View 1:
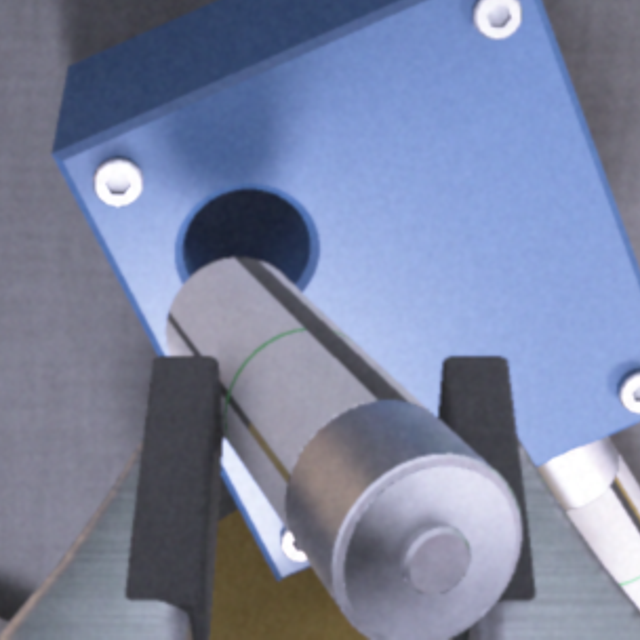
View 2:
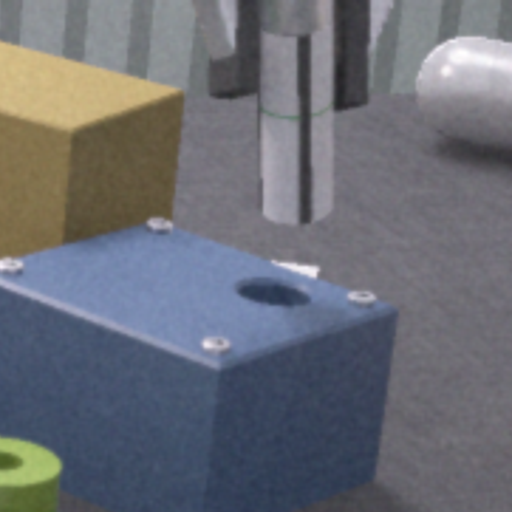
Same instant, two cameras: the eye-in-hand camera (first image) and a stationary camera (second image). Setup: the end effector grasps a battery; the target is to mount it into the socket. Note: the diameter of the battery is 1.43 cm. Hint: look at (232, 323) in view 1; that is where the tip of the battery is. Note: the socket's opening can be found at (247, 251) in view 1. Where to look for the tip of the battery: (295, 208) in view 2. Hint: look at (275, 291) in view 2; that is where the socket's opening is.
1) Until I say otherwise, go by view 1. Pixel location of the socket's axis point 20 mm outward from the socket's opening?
(262, 331)
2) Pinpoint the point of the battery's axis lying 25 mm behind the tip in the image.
(312, 415)
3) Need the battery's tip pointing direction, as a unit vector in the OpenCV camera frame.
[-0.34, -0.19, 0.92]
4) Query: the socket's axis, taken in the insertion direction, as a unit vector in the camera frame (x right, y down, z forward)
[-0.13, -0.32, 0.94]
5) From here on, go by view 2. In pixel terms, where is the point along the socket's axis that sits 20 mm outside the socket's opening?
(287, 193)
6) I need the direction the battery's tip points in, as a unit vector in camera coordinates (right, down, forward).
[0.03, 0.76, 0.65]
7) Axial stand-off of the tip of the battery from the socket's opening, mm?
16.7 mm
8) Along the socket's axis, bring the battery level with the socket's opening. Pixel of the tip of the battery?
(285, 289)
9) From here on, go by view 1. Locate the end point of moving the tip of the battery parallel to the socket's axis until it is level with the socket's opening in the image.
(223, 258)
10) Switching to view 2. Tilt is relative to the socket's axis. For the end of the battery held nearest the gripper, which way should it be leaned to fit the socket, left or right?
right
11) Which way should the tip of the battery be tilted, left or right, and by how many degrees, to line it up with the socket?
Left, 7 degrees
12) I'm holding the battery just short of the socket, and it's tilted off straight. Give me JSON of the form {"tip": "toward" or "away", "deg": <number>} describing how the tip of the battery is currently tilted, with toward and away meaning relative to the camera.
{"tip": "away", "deg": 12}
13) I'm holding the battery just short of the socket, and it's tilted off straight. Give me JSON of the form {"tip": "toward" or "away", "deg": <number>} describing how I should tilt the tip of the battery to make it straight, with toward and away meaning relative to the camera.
{"tip": "toward", "deg": 12}
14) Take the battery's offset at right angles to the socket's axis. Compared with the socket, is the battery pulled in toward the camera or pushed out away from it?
Pushed out
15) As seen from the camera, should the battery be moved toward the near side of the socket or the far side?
near
